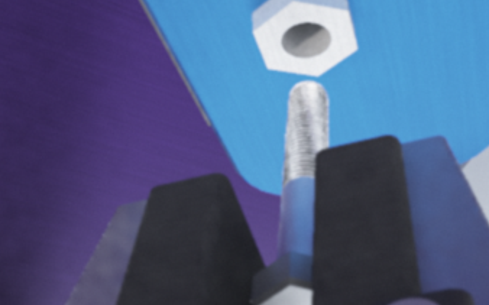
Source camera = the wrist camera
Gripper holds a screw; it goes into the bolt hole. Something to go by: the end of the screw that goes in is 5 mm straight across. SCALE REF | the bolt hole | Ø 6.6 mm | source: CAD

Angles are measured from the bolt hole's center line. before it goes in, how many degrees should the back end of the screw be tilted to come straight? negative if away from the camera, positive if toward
-21°
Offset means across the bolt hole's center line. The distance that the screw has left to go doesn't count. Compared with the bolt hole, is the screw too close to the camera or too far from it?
Too far
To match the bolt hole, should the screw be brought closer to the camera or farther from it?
Closer
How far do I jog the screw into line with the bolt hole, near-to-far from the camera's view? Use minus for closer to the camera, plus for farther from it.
-2.4 mm
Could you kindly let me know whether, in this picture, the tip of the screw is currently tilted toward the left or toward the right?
The tip is tilted toward the right.
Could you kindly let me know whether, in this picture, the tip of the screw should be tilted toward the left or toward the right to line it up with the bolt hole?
The tip should be tilted toward the left.
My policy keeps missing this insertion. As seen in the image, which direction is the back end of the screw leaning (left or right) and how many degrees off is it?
Left, 4 degrees
